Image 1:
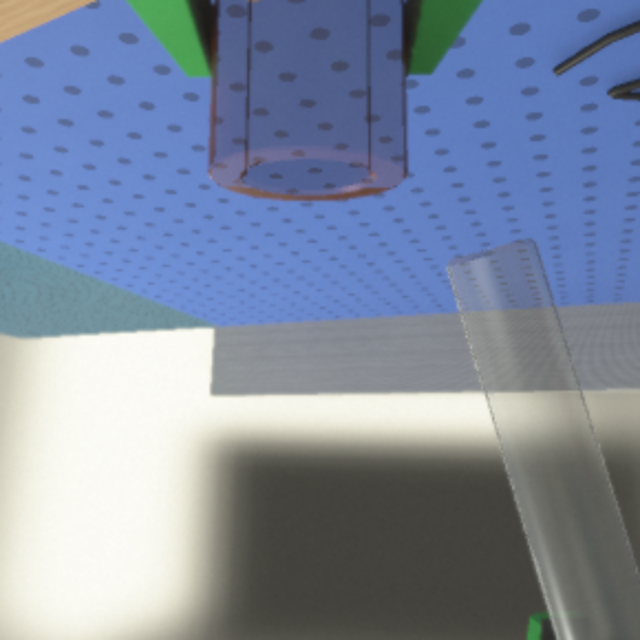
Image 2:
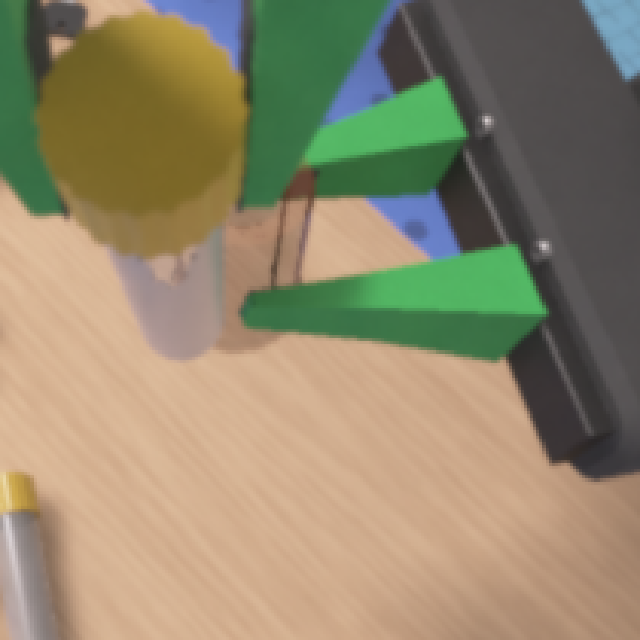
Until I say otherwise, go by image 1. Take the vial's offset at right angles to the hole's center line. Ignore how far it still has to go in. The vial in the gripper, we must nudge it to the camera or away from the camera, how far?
To the camera, 23 mm.
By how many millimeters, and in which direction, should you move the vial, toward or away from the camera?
23 mm toward the camera
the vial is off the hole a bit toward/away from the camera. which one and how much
away, 23 mm
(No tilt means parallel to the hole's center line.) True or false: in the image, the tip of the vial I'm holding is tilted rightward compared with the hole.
False
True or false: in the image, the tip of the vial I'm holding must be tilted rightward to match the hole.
True
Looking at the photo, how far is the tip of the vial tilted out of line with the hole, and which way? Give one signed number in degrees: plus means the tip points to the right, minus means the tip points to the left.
-15°
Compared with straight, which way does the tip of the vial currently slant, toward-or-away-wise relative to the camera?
Toward the camera
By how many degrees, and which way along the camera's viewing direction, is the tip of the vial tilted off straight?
8° toward the camera
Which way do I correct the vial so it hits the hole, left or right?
left
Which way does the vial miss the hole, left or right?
right
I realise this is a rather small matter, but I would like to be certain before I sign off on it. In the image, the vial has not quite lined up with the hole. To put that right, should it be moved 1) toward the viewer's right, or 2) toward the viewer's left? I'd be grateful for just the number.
2
